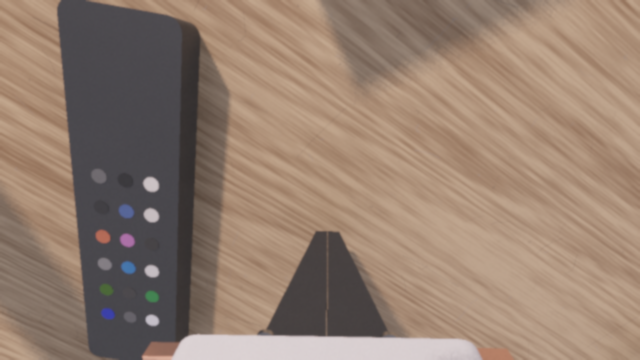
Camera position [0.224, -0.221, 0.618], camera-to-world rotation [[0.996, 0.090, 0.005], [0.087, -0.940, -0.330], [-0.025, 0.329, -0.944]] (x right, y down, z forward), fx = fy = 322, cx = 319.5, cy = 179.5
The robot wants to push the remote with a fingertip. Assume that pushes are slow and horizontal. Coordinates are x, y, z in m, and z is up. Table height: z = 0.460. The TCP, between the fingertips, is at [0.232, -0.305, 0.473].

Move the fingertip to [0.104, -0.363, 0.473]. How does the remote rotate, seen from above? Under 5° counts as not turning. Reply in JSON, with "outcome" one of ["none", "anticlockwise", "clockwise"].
{"outcome": "clockwise"}

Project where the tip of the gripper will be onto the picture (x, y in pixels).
[92, 311]

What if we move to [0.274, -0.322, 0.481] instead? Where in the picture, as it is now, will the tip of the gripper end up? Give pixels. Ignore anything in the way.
[407, 288]

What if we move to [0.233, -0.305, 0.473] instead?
[330, 242]

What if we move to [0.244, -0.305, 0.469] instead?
[350, 240]
